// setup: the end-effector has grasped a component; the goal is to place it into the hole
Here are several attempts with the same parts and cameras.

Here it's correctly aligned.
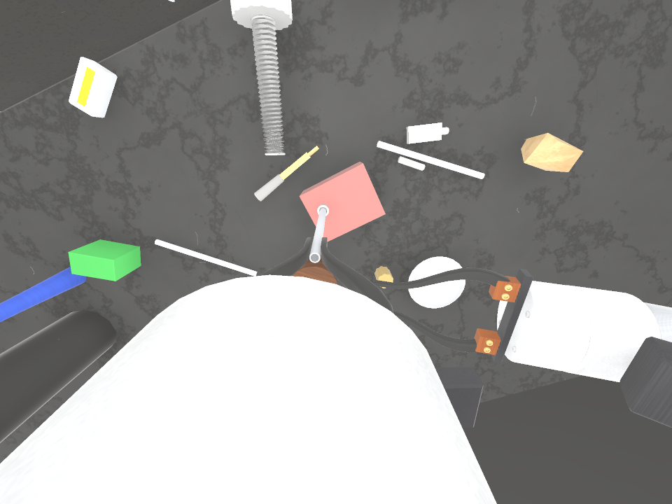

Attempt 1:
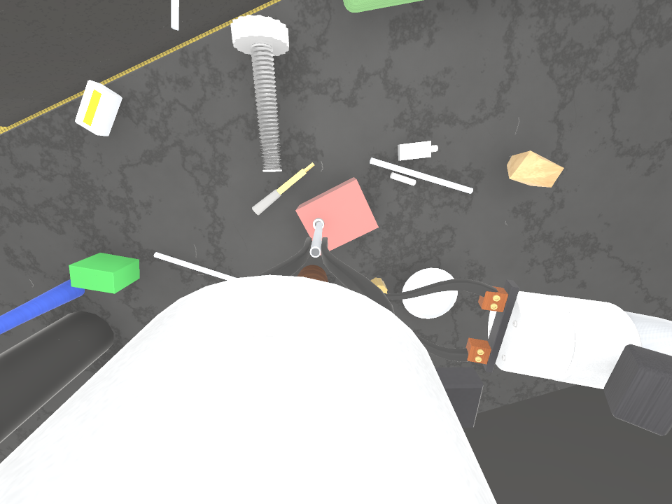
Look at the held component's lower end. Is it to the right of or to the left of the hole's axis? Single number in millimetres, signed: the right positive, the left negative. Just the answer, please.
1
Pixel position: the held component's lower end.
[319, 225]
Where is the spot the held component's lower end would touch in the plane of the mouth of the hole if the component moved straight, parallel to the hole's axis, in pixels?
[319, 223]
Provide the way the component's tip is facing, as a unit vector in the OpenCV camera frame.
[-0.04, -0.22, 0.97]
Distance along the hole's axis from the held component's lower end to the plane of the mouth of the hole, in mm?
Unclear from nearly end-on: roughly 0 to 18 mm. A look from the side would settle it.

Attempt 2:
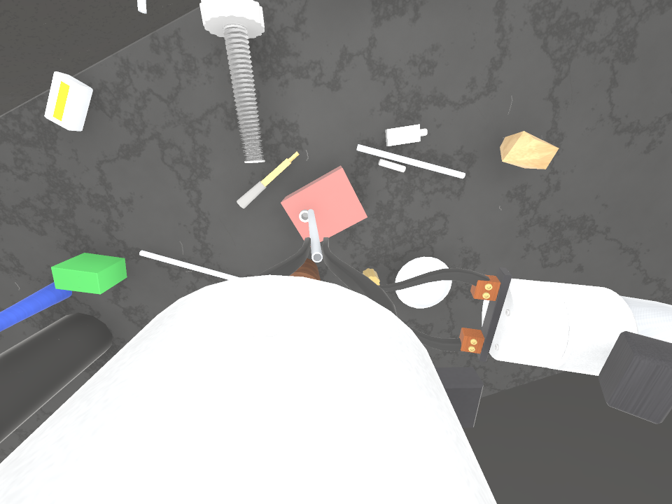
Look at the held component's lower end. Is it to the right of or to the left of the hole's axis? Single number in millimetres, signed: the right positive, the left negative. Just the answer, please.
6
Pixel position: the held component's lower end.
[310, 212]
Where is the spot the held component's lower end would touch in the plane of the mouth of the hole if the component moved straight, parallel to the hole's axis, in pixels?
[310, 212]
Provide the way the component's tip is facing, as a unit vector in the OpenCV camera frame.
[-0.12, -0.35, 0.93]
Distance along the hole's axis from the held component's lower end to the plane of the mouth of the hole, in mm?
Unclear from nearly end-on: roughly 0 to 11 mm. A look from the side would settle it.

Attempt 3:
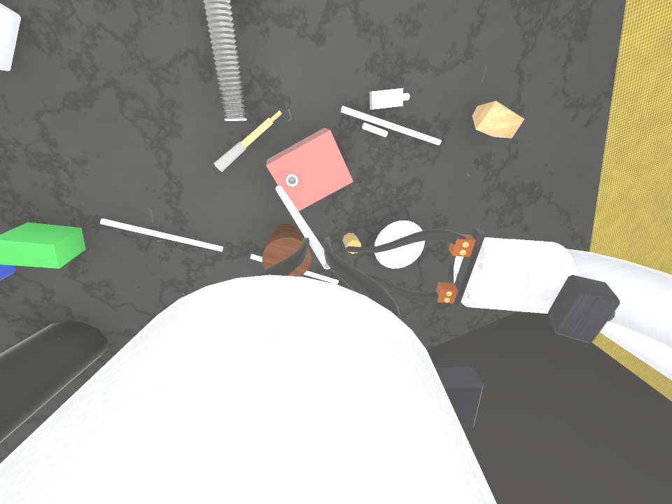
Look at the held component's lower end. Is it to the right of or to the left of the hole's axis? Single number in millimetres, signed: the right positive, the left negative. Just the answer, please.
-13
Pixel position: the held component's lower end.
[278, 188]
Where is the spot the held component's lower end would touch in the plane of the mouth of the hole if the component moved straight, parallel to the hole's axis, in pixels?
[278, 184]
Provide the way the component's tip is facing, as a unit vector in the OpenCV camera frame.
[-0.39, -0.54, 0.74]
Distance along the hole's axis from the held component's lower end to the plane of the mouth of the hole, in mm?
Unclear from nearly end-on: roughly 0 to 27 mm. A look from the side would settle it.

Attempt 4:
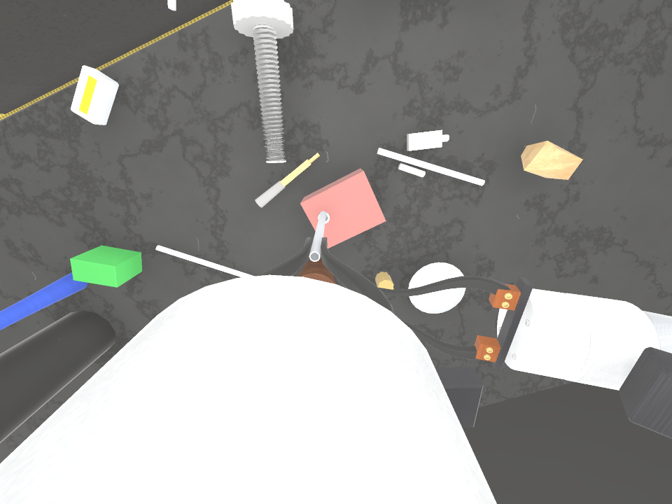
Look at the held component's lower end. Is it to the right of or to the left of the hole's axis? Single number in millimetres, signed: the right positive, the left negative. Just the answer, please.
-1
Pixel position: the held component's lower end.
[323, 214]
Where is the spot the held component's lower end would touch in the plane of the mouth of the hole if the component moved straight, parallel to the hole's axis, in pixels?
[323, 214]
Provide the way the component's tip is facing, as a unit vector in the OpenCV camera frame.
[0.00, -0.33, 0.94]
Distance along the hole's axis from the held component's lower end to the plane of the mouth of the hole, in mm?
Unclear from nearly end-on: roughly 0 to 10 mm. A look from the side would settle it.

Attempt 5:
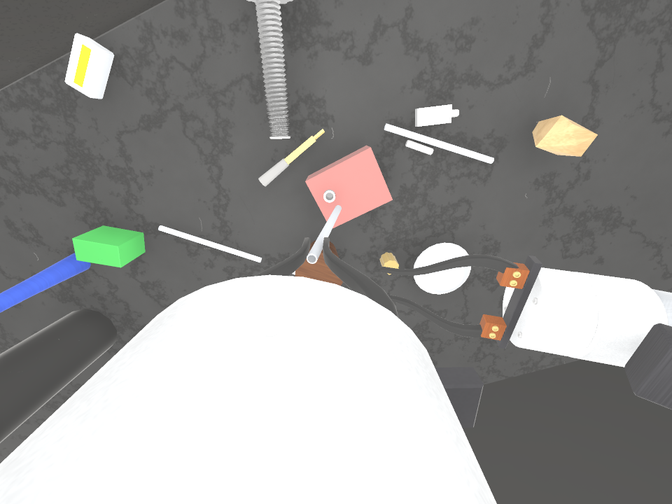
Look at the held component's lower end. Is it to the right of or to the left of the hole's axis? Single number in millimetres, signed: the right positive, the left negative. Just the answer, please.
8
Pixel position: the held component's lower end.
[338, 208]
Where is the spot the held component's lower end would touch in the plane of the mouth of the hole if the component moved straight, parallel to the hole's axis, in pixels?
[338, 207]
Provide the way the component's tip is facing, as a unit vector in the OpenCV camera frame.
[0.13, -0.39, 0.91]
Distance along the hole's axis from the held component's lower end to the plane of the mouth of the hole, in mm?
Unclear from nearly end-on: roughly 0 to 13 mm. A look from the side would settle it.

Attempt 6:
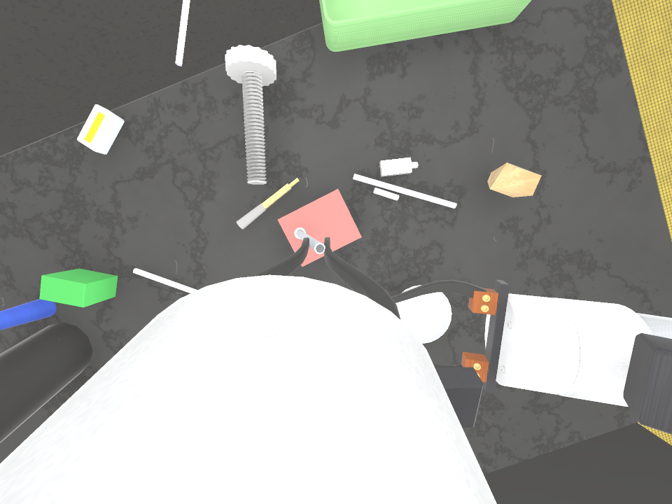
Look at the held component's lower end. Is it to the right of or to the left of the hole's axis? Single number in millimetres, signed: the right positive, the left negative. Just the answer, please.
0
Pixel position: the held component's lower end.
[299, 233]
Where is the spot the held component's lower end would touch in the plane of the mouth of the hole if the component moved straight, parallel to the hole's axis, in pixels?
[300, 233]
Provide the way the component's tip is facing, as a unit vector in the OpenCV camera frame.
[-0.22, -0.14, 0.96]
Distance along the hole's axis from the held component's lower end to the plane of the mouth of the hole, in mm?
Unclear from nearly end-on: roughly 0 to 15 mm. A look from the side would settle it.

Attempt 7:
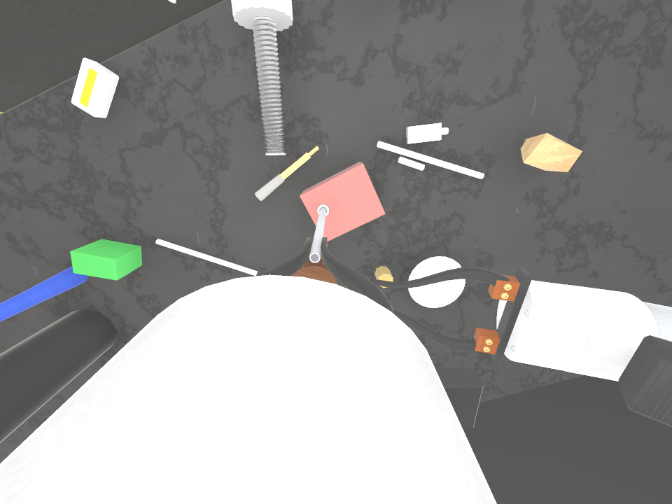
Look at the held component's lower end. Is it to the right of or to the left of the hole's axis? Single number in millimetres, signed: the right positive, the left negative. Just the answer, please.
0
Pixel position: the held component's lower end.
[323, 211]
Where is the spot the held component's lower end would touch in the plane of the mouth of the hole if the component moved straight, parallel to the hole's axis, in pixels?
[323, 210]
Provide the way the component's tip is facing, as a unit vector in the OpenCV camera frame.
[-0.01, -0.36, 0.93]
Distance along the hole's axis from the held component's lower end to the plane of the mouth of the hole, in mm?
Unclear from nearly end-on: roughly 0 to 13 mm. A look from the side would settle it.
